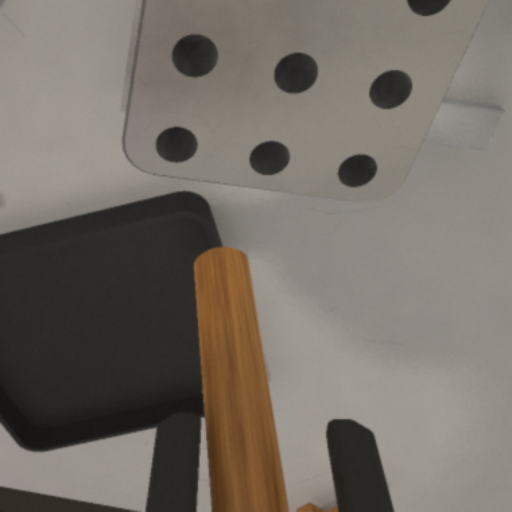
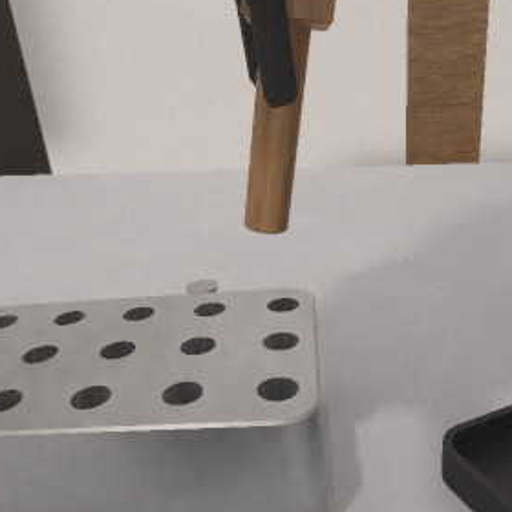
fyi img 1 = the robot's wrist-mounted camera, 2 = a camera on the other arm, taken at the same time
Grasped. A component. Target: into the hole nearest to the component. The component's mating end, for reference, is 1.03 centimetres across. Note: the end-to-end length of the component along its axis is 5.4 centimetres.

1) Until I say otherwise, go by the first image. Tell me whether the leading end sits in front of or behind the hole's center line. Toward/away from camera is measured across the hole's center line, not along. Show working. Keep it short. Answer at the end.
The first image: leading end at [221, 261], hole at [176, 145]
The second image: leading end at [265, 228], hole at [277, 388]
Let g be the gap along the axis, d the offset away from the first image's camera, and s the offset to the right in the first image
s ≈ 8.1 mm
In the first image it looks 22.0 mm out along the axis: 0.53 g + 0.85 d - 0.05 s = 22.0
In the second image it looks 37.1 mm out along the axis: 0.83 g + 0.08 d + 0.55 s = 37.1
Solving: g = 39.1 mm, d = 2.0 mm
=> behind
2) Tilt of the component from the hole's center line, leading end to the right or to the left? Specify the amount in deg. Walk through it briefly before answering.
Leading end at [221, 261]
30 mm back along its center line: [241, 435]
If it were straight, that would be at [237, 415]
The difference has a component of 4.2 px to the right
At about 6.97 px/mm, that's 4.2 / 6.97 = 0.6 mm
Its back end leans asin(0.6 / 30) = 1° that way, so its leading end points to the left
=> left, 1 degree
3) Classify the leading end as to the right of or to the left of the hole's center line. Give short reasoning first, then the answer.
Leading end at [221, 261], hole at [176, 145]
Gap along the axis ≈ 39.0 mm
Pushed straight in, it lands at [209, 150]
Its miss has a component of 32.2 px to the right
Scale that way ≈ 3.99 px/mm
Offset = 32.2 / 3.99 = 8.1 mm
=> right
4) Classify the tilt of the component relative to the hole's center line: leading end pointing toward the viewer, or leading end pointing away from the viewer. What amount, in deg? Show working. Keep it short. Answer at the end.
If it were straight, the component would be seen about 45° from end-on
It's seen about 56° from end-on
Its back end leans 56 - 45 = 11° away from the viewer, so its leading end points toward the viewer
=> toward, 11 degrees
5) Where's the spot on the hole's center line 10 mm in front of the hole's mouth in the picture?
[176, 167]
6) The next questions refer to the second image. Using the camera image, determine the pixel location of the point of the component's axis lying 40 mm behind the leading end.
[285, 41]
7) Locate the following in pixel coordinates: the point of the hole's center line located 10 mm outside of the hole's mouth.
[274, 354]
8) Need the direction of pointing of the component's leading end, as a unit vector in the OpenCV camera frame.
[-0.09, 0.92, 0.37]
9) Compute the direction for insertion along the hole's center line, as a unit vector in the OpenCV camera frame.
[0.10, 0.90, 0.42]
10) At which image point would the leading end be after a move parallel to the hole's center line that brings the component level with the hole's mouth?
[279, 370]
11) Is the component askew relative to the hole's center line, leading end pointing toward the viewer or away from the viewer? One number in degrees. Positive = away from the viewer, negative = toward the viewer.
-3
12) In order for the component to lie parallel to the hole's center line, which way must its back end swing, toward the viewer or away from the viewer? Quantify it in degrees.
toward, 3 degrees
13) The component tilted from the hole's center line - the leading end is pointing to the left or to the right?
left
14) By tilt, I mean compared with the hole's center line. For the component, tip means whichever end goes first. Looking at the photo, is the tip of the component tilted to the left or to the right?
To the left.
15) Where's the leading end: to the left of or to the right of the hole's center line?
right
